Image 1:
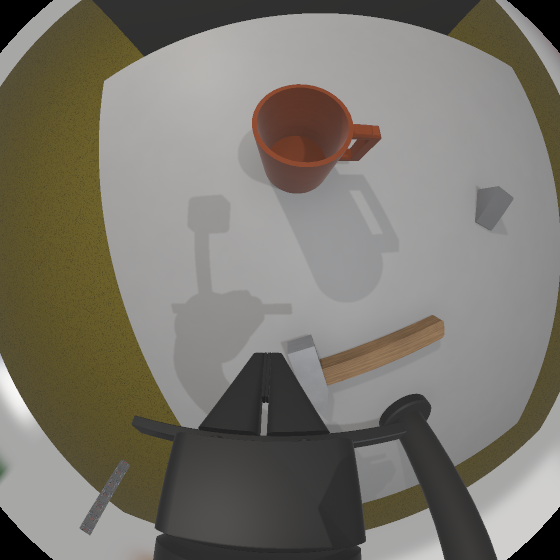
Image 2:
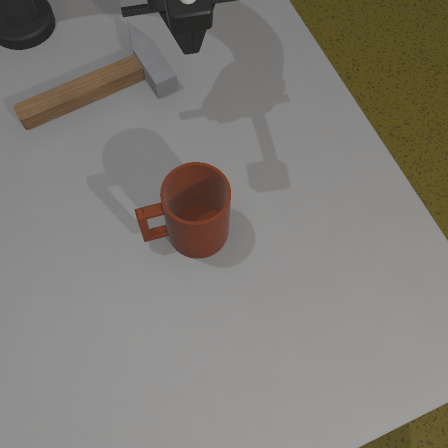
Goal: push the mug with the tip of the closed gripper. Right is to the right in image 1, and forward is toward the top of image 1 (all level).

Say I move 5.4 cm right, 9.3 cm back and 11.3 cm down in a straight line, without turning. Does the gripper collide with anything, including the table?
Yes.
